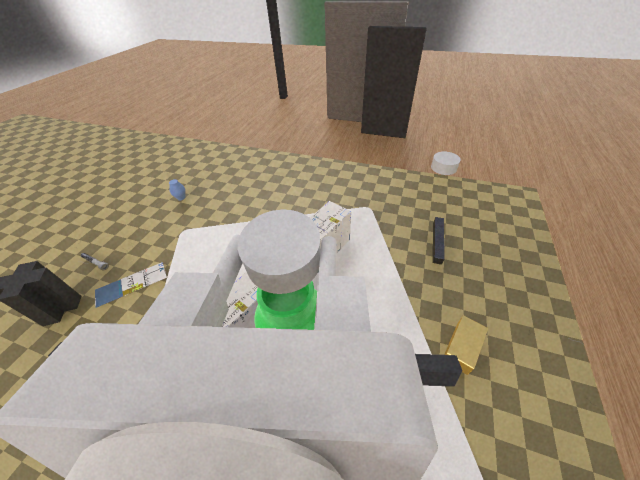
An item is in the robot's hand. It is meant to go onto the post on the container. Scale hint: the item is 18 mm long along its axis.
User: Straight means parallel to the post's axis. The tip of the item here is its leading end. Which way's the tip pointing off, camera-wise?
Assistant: Away from the camera.
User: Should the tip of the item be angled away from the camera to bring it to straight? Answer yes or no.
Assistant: no
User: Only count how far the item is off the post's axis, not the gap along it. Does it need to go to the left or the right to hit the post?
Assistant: left
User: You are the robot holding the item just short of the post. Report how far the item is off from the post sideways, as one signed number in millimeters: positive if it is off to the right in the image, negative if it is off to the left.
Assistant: +3 mm
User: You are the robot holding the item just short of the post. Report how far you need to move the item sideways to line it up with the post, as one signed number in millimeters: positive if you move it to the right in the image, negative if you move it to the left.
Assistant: -3 mm
